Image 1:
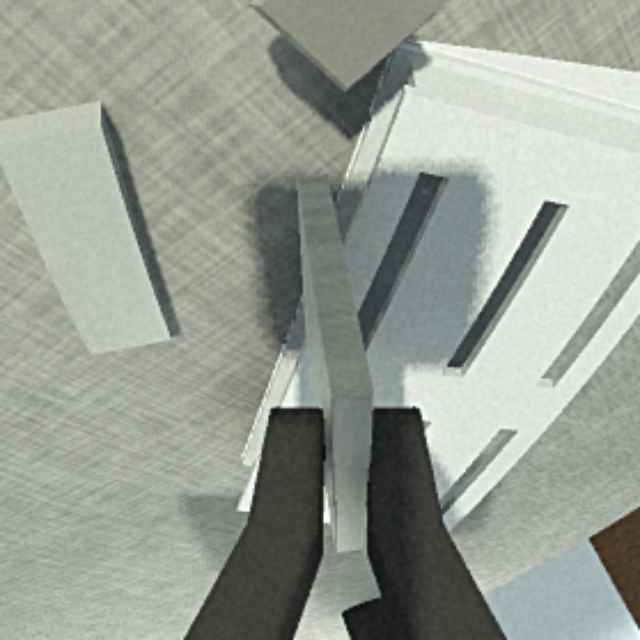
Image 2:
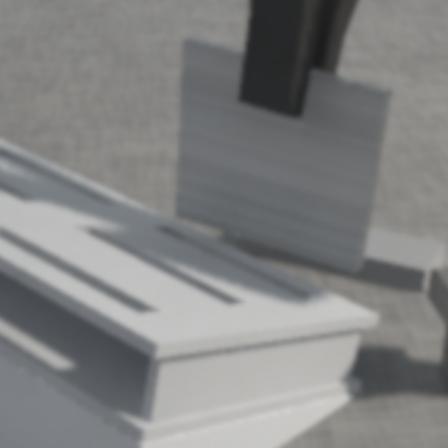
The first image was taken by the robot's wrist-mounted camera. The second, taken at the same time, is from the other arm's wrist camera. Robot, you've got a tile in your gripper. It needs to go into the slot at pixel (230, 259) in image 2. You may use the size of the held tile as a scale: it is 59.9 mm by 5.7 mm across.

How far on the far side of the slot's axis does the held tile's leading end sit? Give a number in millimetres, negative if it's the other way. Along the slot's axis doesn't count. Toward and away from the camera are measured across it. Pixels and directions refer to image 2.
12.7
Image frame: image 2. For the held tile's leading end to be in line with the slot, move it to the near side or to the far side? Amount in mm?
near side, 12.7 mm
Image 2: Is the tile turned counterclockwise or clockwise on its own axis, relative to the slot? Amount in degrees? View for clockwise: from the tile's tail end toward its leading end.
counterclockwise, 16 deg
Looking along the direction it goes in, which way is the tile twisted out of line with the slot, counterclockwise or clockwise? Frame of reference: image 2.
It's twisted 16° counterclockwise out of line.
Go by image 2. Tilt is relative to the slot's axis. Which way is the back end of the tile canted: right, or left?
It's canted left.
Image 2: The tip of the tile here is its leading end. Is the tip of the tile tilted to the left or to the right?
The tip is tilted to the right.
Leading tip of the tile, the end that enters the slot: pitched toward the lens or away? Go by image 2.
Away
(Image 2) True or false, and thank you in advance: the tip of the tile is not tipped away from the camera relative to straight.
False
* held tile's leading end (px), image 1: (316, 284)
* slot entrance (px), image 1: (387, 280)
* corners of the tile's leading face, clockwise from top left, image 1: (296, 176), (327, 173), (331, 365), (307, 367)
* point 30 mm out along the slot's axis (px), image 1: (394, 388)
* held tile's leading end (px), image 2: (267, 242)
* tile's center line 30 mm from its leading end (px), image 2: (278, 138)
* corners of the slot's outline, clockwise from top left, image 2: (151, 226), (166, 226), (315, 296), (301, 297)
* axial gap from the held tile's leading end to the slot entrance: 4.6 mm
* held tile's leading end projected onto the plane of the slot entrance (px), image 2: (264, 257)
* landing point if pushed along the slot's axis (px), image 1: (316, 270)
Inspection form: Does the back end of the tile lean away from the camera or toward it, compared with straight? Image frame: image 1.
The back end leans 2° away from the camera.
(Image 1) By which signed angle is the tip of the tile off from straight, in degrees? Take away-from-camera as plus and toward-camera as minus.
-2°
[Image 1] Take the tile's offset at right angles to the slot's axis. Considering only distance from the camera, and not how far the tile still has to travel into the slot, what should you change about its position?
Move it farther from the camera
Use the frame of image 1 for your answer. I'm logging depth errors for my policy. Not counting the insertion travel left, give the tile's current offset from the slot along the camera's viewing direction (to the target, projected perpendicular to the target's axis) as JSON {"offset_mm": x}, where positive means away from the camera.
{"offset_mm": -3.5}
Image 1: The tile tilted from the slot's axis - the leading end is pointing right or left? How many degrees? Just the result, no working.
left, 8 deg
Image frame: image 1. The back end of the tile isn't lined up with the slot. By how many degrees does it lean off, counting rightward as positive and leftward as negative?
+8°
